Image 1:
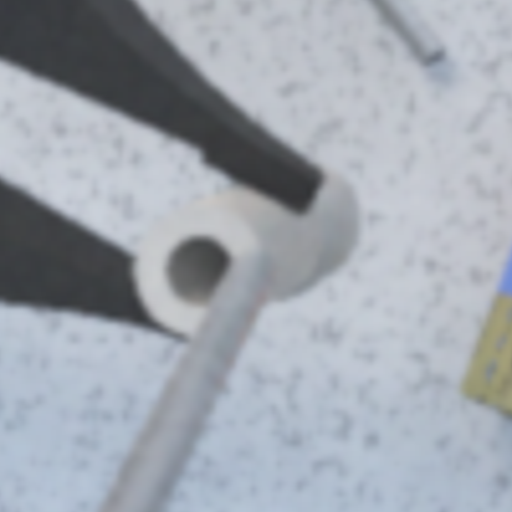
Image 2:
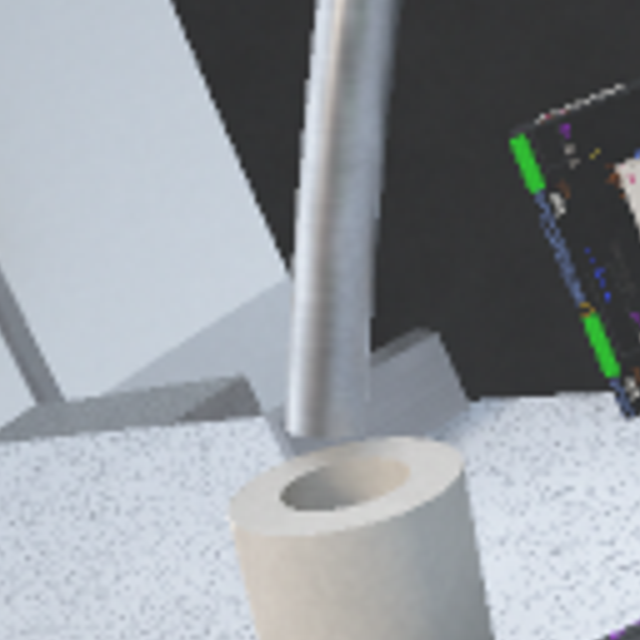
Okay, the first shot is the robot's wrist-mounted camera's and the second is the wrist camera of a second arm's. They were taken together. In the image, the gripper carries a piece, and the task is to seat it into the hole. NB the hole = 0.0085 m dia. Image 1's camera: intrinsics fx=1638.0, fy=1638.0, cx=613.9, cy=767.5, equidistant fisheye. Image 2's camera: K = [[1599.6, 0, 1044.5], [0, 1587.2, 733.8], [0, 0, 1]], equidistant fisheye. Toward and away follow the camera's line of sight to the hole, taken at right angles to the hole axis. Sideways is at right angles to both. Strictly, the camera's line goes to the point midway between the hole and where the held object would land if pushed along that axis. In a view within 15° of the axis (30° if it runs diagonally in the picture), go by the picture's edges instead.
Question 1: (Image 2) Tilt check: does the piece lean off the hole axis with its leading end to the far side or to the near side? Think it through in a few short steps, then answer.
If it were straight, the piece would be seen about 72° from end-on
It's seen about 76° from end-on
Its back end leans 76 - 72 = 4° to the far side, so its leading end points to the near side
Final answer: near side
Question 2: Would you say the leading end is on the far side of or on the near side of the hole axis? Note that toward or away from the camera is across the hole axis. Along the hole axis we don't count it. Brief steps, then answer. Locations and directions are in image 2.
Image 2: leading end at (324, 428), hole at (344, 483)
Image 1: leading end at (254, 270), hole at (200, 271)
Let g be the gap along the axis, d the offset away from image 2's camera, and s the offset to the right in image 2
s ≈ -0.6 mm
In image 2 it looks 3.9 mm out along the axis: 0.94 g + 0.34 d = 3.9
In image 1 it looks -5.5 mm out along the axis: 0.32 g - 0.83 d + 0.45 s = -5.5
Solving: g = 1.6 mm, d = 6.9 mm
Final answer: far side
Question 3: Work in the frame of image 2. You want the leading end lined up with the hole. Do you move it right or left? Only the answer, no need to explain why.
right
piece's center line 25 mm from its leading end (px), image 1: (207, 360)
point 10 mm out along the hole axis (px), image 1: (174, 284)
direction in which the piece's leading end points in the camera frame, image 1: [0.00, -0.62, 0.78]
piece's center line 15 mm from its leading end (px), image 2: (338, 204)
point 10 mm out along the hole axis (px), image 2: (317, 333)
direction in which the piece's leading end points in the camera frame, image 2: [-0.17, 0.91, 0.38]
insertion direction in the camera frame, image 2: [0.00, 0.85, 0.53]
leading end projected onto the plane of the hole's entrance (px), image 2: (329, 450)
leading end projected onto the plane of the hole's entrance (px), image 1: (258, 268)
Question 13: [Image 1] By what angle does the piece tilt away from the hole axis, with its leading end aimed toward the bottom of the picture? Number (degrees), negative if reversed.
-13
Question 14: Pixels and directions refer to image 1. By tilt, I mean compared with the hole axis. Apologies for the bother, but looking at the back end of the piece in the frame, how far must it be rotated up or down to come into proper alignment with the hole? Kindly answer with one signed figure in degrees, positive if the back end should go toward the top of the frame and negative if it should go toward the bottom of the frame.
+13°
